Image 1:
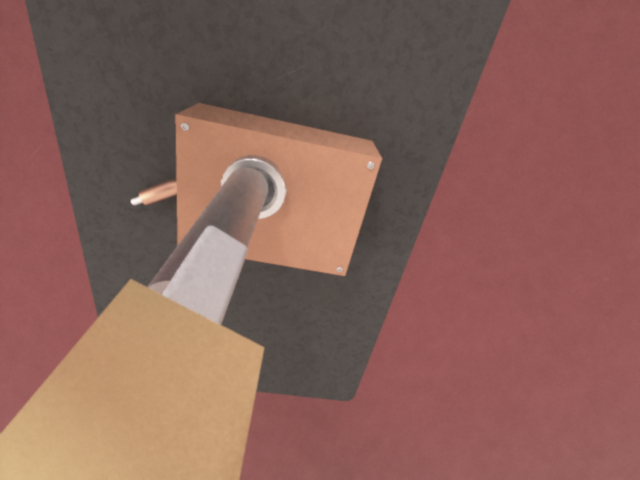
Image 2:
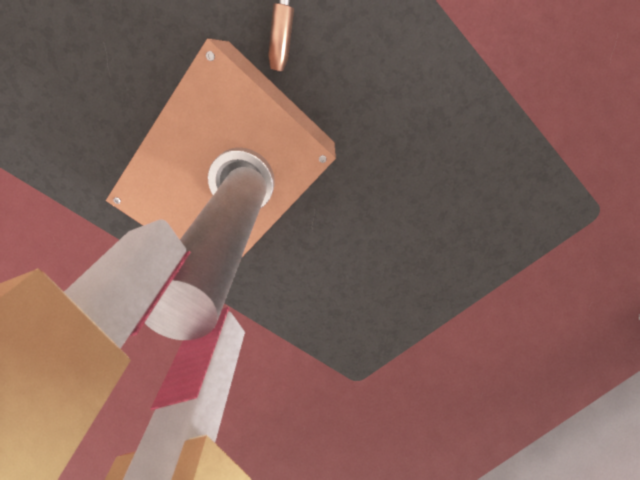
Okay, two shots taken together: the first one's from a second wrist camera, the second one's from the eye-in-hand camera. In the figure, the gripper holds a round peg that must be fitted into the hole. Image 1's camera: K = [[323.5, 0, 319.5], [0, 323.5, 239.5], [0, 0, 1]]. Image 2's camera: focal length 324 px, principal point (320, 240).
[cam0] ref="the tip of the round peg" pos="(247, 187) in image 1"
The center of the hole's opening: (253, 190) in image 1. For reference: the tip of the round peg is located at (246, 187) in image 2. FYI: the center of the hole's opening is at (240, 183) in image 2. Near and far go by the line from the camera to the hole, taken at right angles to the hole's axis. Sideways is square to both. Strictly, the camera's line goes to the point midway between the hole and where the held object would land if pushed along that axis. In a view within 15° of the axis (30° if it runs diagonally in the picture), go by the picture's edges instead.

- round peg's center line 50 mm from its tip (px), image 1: (226, 226)
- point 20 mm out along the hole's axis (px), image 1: (247, 204)
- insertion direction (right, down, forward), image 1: [0.00, -0.52, 0.86]
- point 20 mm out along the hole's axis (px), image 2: (231, 196)
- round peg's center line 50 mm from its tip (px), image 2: (224, 226)
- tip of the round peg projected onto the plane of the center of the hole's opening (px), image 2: (247, 184)
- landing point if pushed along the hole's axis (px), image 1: (249, 184)
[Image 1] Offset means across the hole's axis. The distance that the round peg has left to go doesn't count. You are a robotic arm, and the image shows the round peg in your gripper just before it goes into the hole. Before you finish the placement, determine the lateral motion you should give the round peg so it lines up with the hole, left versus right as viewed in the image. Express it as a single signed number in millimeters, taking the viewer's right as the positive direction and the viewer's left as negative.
+3.8 mm
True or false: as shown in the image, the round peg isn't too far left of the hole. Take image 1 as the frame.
False
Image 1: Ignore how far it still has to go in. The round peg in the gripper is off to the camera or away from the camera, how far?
To the camera, 2.6 mm.
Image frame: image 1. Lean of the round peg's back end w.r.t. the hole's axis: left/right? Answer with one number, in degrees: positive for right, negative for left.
-1
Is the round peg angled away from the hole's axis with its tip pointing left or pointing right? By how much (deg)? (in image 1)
right, 1°
